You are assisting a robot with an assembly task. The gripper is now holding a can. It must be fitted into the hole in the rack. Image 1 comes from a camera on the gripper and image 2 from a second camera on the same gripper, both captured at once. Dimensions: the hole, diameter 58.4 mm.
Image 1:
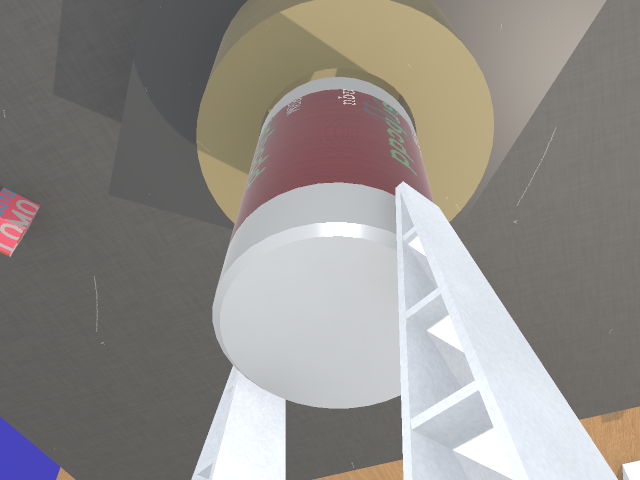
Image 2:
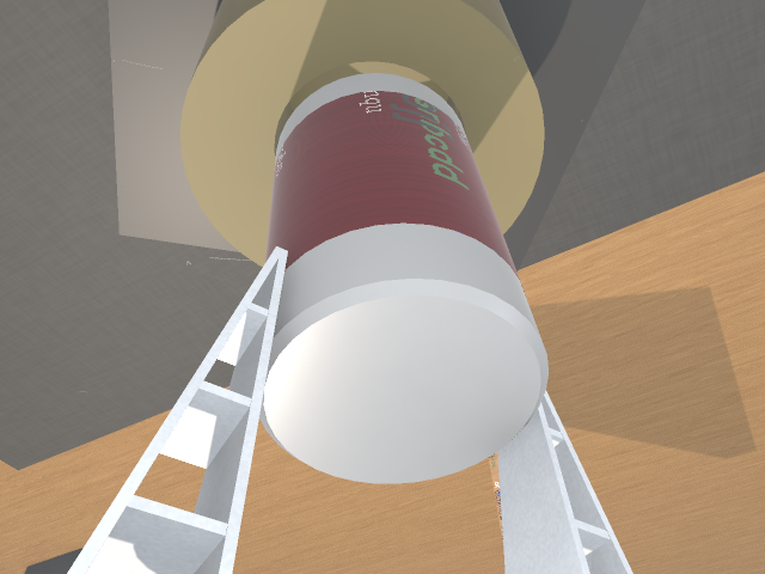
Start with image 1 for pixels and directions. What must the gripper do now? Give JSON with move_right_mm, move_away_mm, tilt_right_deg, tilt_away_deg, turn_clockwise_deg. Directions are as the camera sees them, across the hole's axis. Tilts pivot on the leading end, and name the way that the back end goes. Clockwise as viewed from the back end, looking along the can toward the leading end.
{"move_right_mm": 0.4, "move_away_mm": 0.5, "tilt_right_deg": 3, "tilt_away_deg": 3, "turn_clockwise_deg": 0}
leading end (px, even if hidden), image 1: (337, 152)
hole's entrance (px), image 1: (337, 145)
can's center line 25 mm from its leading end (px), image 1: (337, 186)
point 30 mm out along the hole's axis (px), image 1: (342, 188)
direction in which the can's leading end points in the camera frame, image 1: [0.03, -0.57, 0.82]
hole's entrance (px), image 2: (371, 153)
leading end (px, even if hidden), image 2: (372, 163)
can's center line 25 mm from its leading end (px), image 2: (378, 209)
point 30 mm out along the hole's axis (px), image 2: (373, 212)
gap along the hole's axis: 6.4 mm
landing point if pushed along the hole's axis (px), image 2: (372, 152)
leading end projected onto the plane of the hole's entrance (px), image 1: (336, 144)
